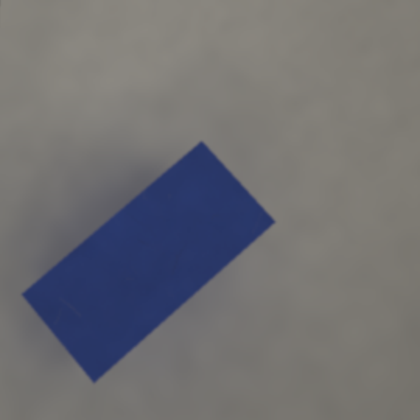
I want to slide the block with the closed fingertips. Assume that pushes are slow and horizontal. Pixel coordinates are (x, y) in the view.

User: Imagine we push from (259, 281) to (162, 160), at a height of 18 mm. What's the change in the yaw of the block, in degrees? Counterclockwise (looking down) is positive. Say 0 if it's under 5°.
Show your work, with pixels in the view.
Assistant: In the view, it goes mostly up.
The center of mass is at (140, 259).
The push's line passes right of the center of mass.
Pushing up, right of the center of mass, turns it counterclockwise.
Answer: 52
